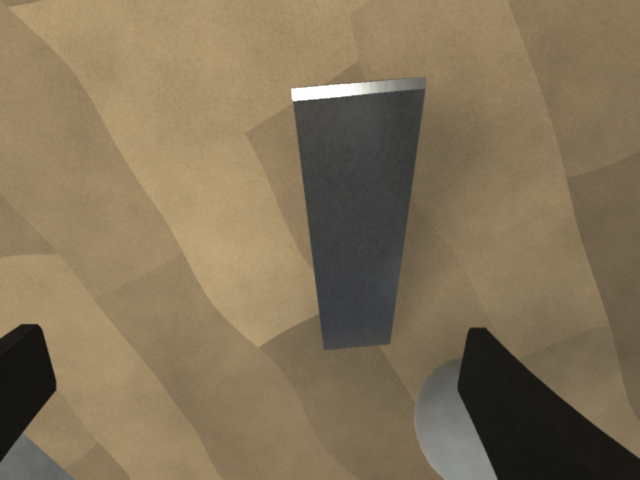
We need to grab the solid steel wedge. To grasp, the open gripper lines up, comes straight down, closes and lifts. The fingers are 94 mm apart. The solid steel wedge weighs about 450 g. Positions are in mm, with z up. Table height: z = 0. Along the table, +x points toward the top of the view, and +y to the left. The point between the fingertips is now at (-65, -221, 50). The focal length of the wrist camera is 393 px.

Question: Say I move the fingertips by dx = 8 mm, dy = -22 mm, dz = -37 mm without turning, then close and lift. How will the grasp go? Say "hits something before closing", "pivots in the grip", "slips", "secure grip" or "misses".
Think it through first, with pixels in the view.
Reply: Open fingertips: (189, 255) and (492, 259)
Their height above the table: 14 mm
Way in: clear.
The fingers overlap it by 15 mm from their tips.
Width at the pads: 25 mm
Once gripped, the pads press on it head-on.
Weight: about 450 g
Center of mass: (351, 204), 17 mm horizontally from the middle of where it's gripped
The pads can hold that.
Answer: secure grip

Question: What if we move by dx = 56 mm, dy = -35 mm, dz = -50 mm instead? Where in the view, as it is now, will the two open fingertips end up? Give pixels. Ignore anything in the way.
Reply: (226, 86) and (541, 96)
